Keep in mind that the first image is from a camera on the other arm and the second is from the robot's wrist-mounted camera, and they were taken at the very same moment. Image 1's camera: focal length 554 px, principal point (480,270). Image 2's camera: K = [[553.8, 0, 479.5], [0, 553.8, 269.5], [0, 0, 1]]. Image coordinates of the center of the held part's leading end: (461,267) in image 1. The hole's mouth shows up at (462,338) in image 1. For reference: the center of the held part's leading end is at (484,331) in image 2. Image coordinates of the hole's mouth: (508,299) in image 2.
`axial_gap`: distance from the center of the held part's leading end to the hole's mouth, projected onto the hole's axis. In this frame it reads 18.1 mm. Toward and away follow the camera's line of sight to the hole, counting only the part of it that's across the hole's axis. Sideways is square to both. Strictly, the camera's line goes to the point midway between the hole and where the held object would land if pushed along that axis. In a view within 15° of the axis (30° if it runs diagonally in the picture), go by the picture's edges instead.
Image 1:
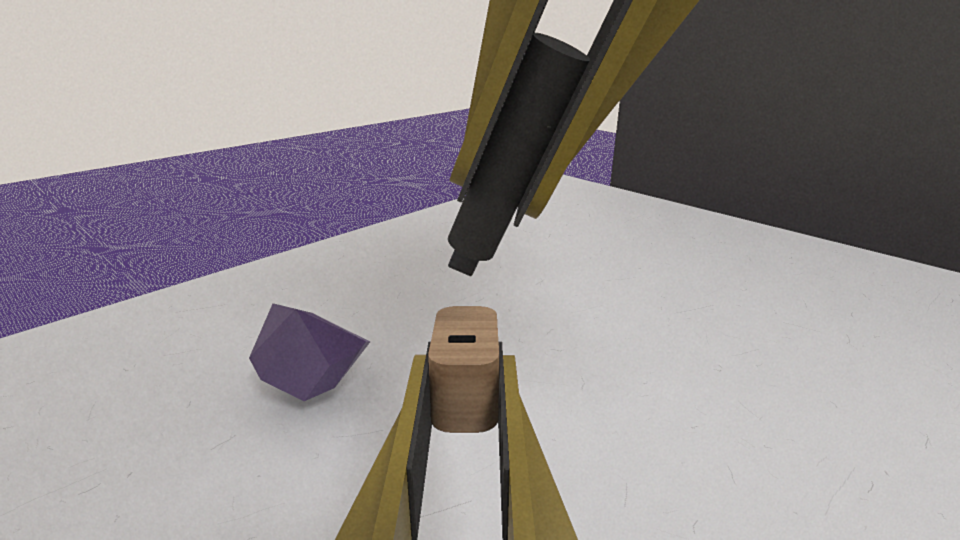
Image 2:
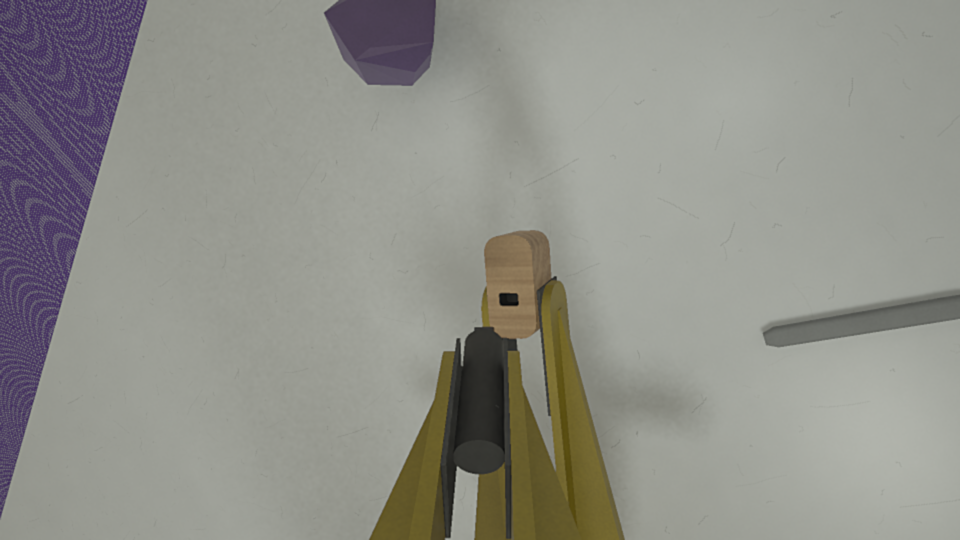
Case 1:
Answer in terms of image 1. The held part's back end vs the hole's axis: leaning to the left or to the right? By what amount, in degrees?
right, 21°
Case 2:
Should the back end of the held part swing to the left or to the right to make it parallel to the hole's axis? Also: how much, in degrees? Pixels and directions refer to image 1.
left, 21°
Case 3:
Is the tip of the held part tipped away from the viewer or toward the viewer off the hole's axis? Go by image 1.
away
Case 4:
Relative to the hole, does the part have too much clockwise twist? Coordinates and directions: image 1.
Yes.
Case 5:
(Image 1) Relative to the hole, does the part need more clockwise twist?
No.
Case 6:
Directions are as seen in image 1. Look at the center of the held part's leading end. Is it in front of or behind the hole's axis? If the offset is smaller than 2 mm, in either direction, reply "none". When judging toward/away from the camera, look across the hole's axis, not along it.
in front
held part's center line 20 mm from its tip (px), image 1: (499,184)
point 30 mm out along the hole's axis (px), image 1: (460,203)
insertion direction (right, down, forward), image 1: [0.00, 0.94, 0.33]
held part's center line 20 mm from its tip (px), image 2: (482,377)
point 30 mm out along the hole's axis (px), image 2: (461,325)
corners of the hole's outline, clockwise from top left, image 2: (498,293), (517,293), (518,306), (499,305)
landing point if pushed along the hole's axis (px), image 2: (510,315)
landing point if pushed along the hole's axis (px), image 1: (462,349)
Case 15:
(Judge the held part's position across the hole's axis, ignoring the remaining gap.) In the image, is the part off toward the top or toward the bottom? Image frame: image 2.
Bottom
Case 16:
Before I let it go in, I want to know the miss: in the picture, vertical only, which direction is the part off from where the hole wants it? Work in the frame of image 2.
Down
